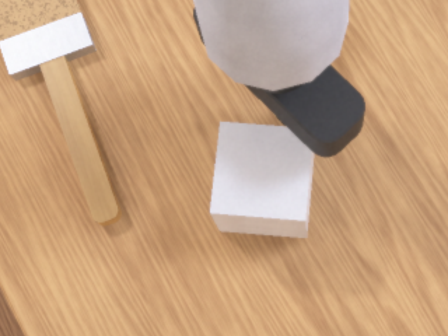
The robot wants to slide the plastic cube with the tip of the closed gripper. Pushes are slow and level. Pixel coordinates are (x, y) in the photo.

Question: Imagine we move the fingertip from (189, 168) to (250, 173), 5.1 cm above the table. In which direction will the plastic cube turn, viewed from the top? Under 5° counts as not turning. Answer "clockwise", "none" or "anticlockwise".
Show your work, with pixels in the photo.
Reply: In the photo, it goes mostly right.
The center of mass is at (264, 181). Projected to the push's height, it's at (263, 173).
The push's line passes through the center of mass.
Pushing right, through the center of mass, slides it with almost no turn.
Answer: none
